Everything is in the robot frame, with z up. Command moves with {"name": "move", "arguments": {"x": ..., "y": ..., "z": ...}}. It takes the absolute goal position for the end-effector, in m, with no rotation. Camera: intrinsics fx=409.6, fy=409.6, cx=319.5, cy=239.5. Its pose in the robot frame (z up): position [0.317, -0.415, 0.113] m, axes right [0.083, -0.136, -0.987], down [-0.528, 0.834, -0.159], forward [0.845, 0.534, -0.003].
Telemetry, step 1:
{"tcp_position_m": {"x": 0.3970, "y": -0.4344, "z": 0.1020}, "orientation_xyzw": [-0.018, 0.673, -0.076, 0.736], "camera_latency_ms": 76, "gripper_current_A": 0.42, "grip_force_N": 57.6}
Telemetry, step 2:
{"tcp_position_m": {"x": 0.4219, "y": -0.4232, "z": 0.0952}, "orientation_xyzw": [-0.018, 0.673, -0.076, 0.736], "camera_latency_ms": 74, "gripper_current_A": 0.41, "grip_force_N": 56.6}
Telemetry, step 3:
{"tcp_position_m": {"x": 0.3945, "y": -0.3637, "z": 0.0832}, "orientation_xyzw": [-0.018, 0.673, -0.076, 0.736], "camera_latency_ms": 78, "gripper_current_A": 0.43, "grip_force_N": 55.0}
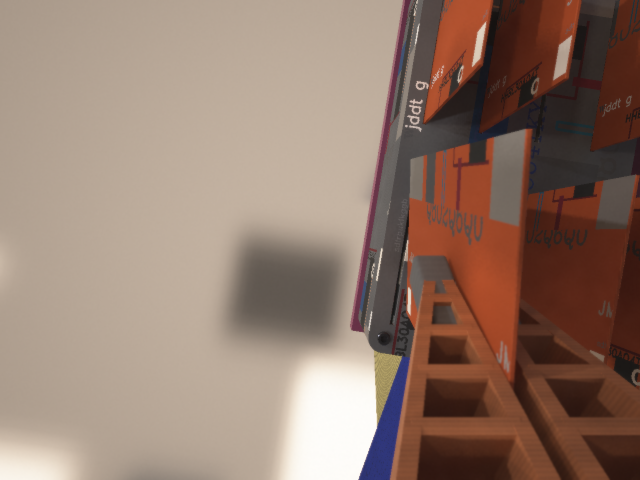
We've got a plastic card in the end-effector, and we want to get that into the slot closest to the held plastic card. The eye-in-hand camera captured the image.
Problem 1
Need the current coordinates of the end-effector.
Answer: {"x": 0.3945, "y": -0.3637, "z": 0.0832}

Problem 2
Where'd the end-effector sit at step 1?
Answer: {"x": 0.3970, "y": -0.4344, "z": 0.1020}

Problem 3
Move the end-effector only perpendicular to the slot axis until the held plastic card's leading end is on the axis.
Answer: {"name": "move", "arguments": {"x": 0.3920, "y": -0.3596, "z": 0.0832}}
